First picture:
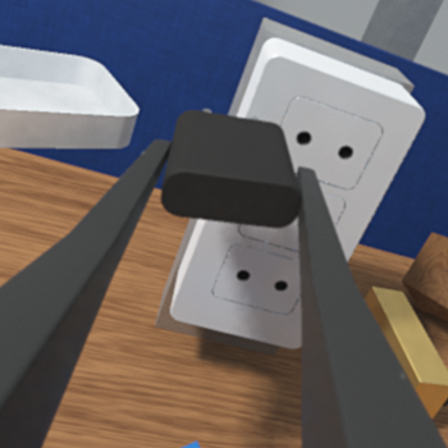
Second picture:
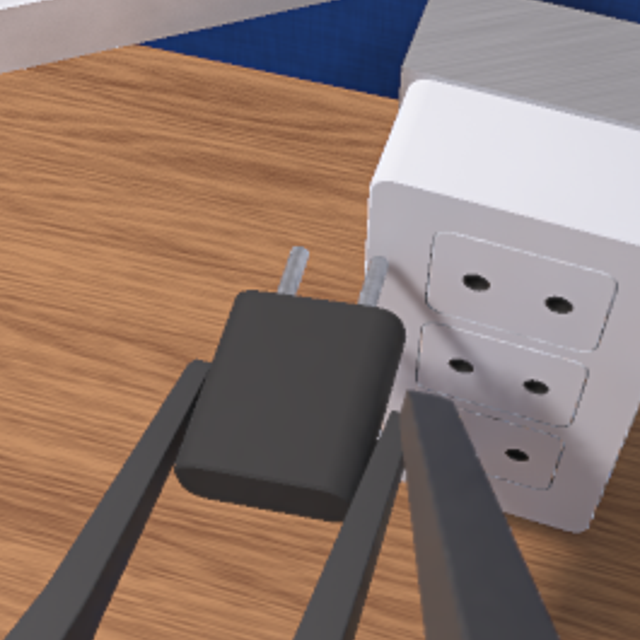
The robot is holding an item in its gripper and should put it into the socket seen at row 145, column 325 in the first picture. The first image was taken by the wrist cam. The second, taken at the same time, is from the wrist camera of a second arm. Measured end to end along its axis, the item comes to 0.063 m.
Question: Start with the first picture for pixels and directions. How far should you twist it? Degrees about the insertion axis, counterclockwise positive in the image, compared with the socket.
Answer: -9
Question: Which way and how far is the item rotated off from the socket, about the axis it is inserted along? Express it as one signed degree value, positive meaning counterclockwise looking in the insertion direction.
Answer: +9°
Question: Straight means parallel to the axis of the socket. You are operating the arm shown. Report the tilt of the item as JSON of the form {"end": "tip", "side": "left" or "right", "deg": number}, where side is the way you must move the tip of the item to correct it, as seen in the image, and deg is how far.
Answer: {"end": "tip", "side": "right", "deg": 3}
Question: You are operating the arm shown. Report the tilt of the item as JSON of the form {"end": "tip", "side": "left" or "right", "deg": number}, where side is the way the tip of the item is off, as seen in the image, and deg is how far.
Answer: {"end": "tip", "side": "left", "deg": 3}
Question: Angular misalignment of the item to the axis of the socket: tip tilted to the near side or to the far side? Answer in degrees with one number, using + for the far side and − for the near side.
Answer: -1
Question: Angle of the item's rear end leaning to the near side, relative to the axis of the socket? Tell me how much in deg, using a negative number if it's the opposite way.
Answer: -1
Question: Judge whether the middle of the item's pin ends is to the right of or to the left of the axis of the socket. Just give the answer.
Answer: left
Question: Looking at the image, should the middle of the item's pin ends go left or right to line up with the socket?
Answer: right
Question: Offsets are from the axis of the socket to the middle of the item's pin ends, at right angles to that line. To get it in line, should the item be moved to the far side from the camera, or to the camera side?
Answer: To the far side from the camera, 18.3 mm.
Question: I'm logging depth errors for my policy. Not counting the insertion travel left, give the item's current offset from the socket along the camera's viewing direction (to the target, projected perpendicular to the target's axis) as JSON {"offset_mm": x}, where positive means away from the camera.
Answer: {"offset_mm": -18.3}
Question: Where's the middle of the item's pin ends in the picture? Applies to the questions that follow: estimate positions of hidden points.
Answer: [230, 117]
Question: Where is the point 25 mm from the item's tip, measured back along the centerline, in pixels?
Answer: [230, 144]
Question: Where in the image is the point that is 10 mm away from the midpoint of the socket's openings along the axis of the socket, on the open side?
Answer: [328, 155]
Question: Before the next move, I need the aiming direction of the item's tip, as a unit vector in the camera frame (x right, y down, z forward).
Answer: [-0.10, -0.43, 0.90]
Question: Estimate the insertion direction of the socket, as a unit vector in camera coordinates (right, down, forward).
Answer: [-0.05, -0.41, 0.91]
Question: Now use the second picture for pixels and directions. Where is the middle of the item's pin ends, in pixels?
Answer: [340, 255]
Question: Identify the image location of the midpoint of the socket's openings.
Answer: [517, 293]
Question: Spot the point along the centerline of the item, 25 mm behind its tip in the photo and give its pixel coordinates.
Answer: [311, 345]
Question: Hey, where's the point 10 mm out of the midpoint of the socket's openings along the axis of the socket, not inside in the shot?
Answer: [506, 329]
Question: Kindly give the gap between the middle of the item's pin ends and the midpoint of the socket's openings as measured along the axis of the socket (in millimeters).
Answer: 1.9
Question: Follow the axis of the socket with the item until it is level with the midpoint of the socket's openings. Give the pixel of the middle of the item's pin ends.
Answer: [342, 248]
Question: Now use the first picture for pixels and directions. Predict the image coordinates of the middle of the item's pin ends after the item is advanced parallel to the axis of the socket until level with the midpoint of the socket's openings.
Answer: [230, 115]
